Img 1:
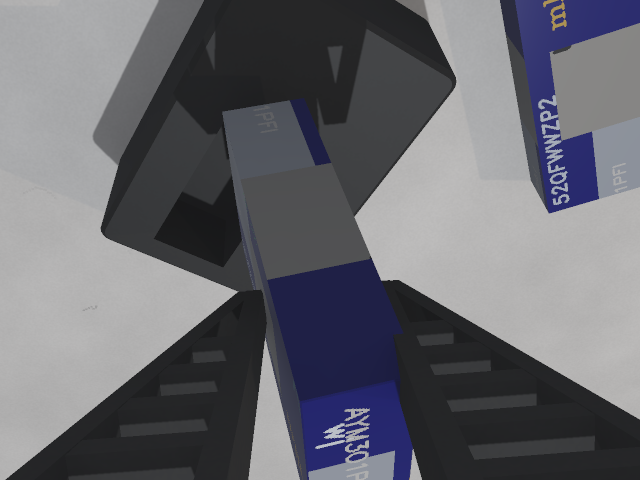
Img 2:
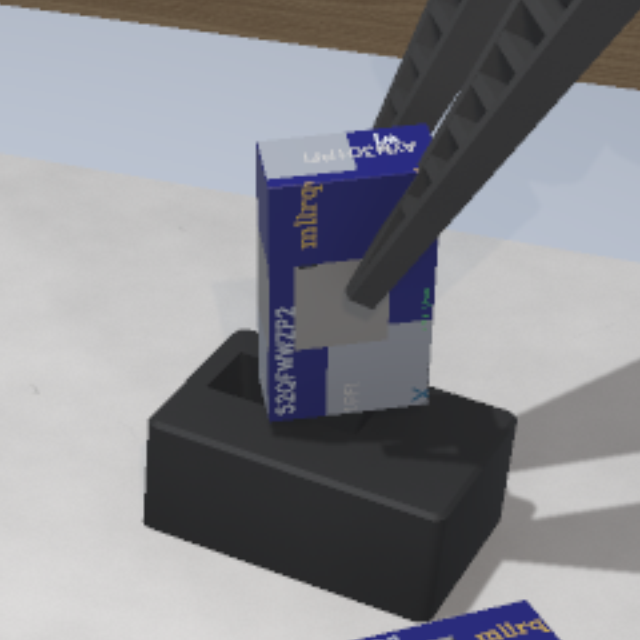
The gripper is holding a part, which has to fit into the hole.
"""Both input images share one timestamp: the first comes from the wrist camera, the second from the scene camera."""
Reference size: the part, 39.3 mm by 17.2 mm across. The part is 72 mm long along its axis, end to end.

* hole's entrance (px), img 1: (227, 194)
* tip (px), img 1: (271, 178)
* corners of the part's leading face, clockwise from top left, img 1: (222, 111), (303, 97), (311, 233), (243, 247)
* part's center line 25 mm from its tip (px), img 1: (294, 253)
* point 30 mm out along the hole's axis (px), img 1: (222, 275)
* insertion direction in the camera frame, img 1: [-0.07, -0.61, 0.79]
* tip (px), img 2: (342, 389)
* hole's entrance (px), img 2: (296, 392)
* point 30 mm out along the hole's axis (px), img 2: (306, 290)
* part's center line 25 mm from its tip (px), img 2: (344, 314)
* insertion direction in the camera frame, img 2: [-0.06, 0.81, 0.58]
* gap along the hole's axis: 8 mm
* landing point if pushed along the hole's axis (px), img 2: (339, 416)
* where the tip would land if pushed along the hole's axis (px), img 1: (270, 159)
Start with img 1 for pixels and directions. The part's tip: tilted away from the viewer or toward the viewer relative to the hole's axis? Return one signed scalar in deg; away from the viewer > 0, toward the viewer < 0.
-4.9
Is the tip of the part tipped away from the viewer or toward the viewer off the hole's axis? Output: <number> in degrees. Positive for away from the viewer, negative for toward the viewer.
-4.9
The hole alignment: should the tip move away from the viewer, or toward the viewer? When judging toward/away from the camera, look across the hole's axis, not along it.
away
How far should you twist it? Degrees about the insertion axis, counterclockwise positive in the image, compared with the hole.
-35.1
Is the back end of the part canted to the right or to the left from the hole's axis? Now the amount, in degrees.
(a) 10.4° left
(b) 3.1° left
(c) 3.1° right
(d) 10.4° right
d
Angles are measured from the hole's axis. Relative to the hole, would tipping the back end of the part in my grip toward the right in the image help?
No
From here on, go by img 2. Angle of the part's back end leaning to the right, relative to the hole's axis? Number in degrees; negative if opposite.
-3.6
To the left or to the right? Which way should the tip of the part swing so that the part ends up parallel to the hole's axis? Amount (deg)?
left, 3.6°
